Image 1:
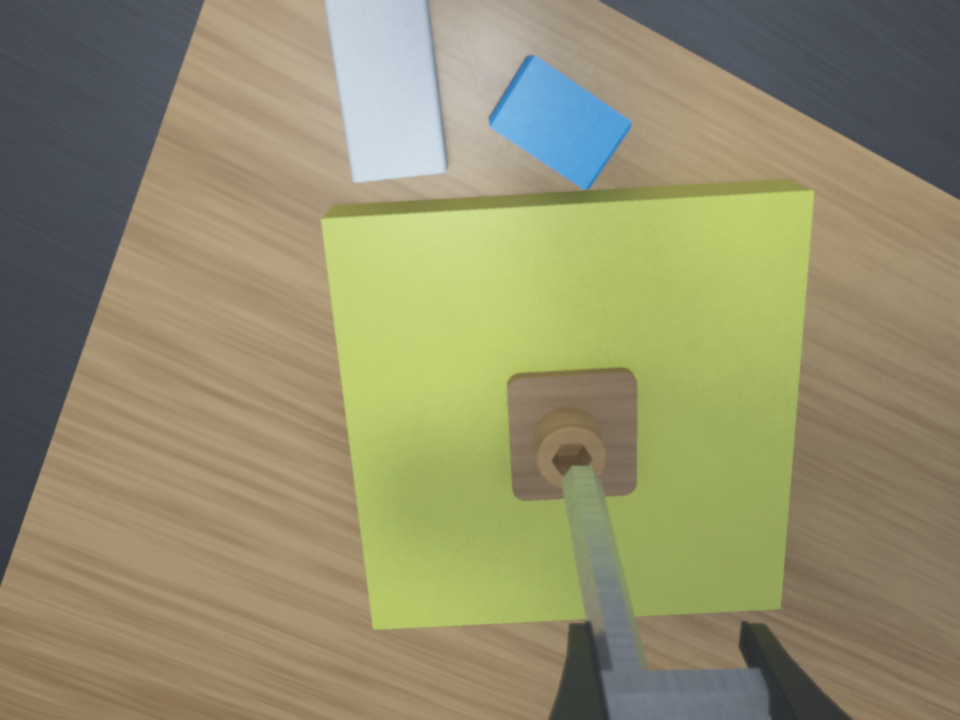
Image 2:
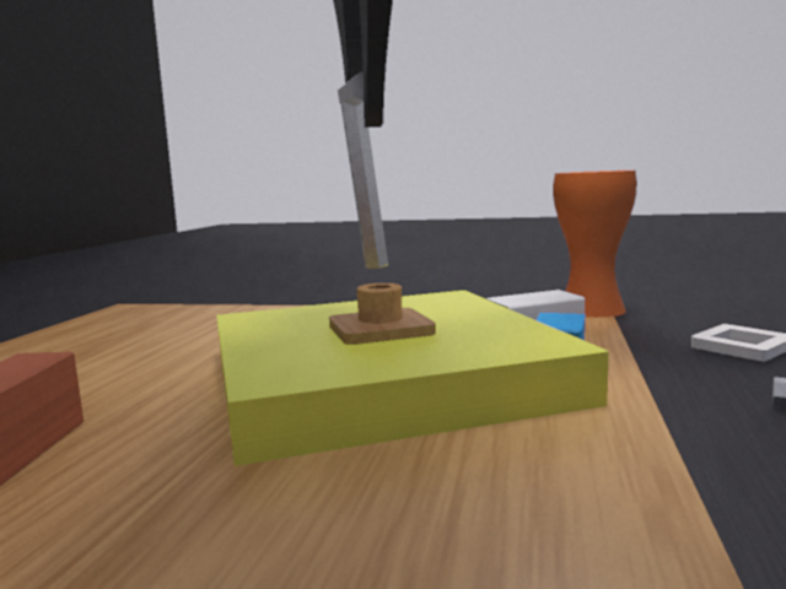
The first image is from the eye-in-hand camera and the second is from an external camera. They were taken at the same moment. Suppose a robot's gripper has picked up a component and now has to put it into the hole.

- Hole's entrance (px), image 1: (571, 459)
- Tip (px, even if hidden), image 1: (580, 479)
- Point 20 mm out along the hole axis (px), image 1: (583, 512)
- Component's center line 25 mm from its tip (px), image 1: (599, 565)
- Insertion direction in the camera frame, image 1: [-0.01, -0.34, 0.94]
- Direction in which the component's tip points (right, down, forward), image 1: [-0.02, -0.44, 0.90]
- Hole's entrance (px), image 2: (379, 286)
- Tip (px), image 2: (376, 266)
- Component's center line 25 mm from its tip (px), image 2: (365, 186)
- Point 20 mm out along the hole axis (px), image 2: (376, 223)
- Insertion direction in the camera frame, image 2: [0.04, 0.98, 0.20]
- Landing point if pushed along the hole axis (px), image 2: (377, 287)
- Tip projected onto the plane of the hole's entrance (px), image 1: (576, 462)
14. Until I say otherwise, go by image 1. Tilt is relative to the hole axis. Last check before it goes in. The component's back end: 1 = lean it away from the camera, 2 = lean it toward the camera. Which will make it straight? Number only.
2
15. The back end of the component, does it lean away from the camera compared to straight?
Yes
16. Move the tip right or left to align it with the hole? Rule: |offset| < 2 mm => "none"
none
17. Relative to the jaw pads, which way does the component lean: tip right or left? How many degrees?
Left, 1°
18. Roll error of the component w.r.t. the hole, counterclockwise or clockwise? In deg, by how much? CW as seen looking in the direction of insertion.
Clockwise, 3°
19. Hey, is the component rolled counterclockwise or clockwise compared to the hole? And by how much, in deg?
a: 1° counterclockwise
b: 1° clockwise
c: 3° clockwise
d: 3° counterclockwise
c
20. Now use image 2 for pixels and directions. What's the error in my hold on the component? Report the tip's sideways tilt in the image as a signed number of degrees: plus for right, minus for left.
6°
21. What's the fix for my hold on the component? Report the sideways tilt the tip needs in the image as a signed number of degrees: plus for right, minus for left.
-6°
